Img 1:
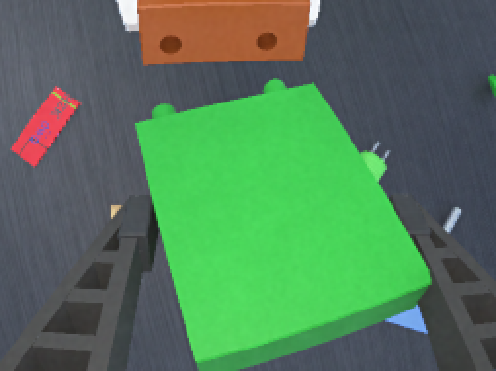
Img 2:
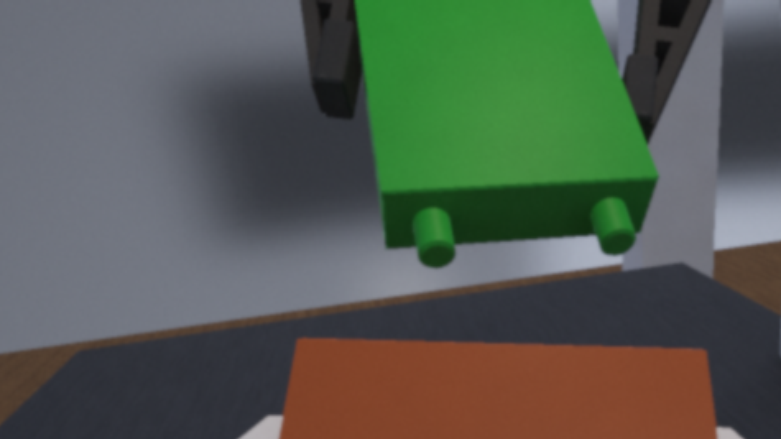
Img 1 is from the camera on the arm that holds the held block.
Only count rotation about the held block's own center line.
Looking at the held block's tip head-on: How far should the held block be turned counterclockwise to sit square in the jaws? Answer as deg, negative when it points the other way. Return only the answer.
2

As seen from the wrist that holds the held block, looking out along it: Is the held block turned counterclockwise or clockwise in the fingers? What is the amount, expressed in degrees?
counterclockwise, 2 deg

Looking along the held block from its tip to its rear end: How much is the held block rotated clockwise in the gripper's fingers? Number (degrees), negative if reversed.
2
